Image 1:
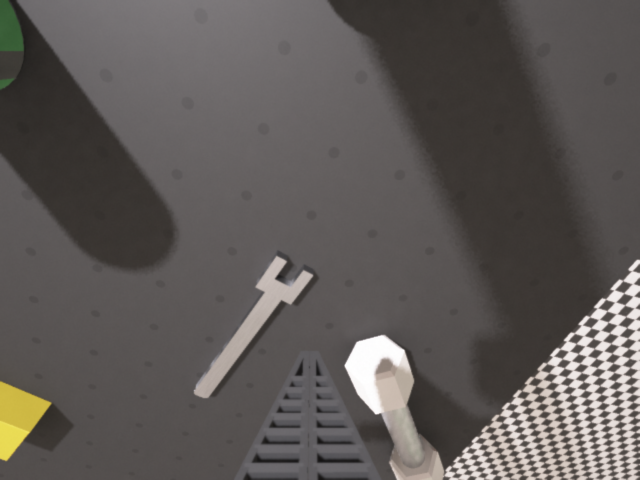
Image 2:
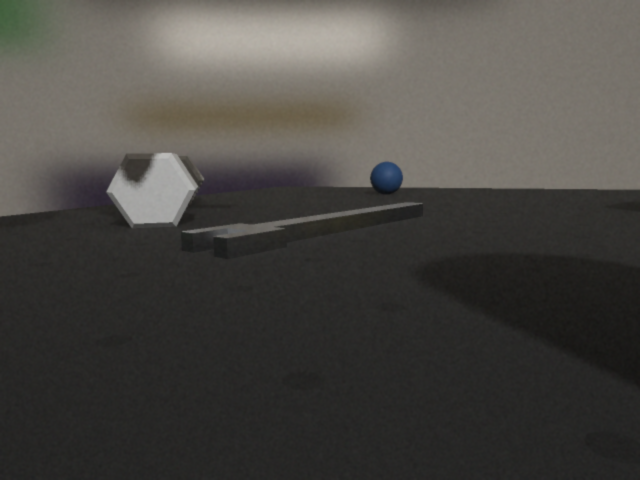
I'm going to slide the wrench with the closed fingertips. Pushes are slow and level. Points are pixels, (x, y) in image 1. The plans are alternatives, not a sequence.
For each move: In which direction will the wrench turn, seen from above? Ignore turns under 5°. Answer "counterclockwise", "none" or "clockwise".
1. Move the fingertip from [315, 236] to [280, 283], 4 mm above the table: none
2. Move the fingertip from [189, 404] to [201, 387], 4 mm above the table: none
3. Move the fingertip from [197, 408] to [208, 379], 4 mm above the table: none
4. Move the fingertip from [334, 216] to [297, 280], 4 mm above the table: none
